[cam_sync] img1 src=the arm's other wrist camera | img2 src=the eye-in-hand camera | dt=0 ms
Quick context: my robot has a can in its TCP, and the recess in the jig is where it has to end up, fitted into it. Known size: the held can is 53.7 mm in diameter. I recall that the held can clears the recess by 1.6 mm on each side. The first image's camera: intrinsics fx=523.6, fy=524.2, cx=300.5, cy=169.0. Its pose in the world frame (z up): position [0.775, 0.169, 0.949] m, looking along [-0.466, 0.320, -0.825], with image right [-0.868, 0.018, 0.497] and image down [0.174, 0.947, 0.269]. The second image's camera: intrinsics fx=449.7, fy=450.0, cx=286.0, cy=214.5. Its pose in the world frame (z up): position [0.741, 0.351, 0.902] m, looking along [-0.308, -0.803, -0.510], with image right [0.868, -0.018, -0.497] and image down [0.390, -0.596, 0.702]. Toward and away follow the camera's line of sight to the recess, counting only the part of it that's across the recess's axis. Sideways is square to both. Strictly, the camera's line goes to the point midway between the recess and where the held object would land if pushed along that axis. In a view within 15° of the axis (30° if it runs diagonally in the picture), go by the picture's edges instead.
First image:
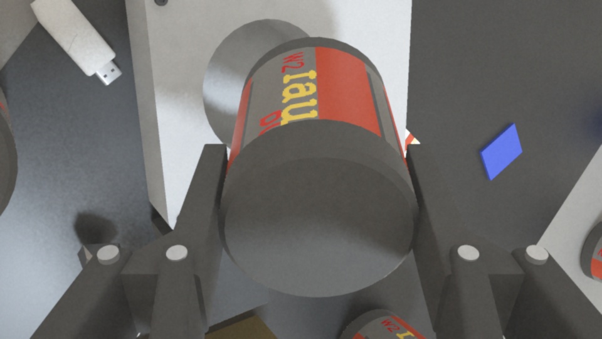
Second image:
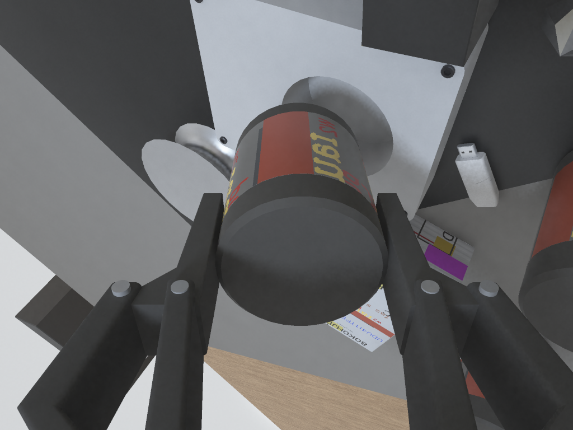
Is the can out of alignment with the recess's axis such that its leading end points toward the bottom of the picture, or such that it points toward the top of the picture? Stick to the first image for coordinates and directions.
Up
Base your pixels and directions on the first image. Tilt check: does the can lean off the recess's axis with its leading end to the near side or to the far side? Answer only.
Far side
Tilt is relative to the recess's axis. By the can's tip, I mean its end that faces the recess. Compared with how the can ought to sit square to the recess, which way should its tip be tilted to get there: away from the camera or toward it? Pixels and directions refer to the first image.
Toward it
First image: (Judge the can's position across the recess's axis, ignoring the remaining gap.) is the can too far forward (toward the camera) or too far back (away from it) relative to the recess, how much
too far back, 5.8 mm
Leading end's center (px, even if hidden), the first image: x=313, y=103
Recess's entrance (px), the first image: x=269, y=91
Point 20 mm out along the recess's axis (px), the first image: x=293, y=99
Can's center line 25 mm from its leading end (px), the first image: x=315, y=139
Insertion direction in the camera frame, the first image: [-0.50, -0.27, 0.83]
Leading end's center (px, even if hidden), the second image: x=297, y=159
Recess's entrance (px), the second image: x=334, y=131
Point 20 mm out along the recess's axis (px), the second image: x=314, y=158
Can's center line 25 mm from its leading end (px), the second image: x=298, y=191
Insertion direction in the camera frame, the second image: [0.50, -0.70, 0.51]
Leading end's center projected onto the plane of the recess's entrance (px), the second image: x=323, y=124
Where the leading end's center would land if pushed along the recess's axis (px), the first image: x=282, y=93
